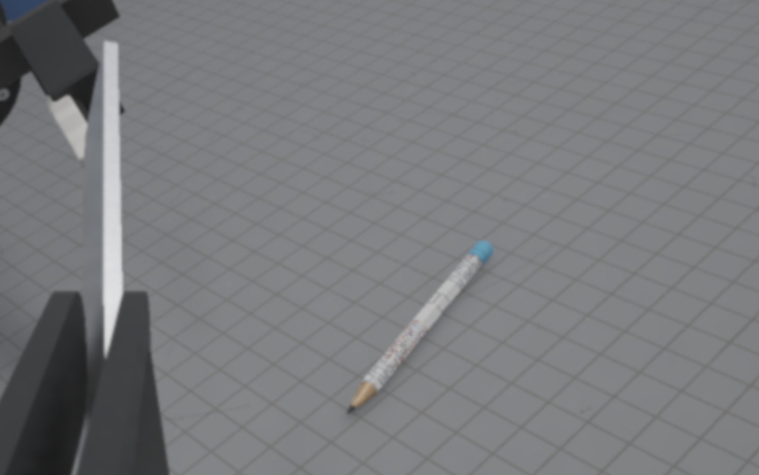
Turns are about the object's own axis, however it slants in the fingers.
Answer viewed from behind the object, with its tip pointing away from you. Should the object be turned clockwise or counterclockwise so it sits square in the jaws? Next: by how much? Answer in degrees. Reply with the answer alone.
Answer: counterclockwise, 14.4°
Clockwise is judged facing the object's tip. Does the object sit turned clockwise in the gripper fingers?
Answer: no
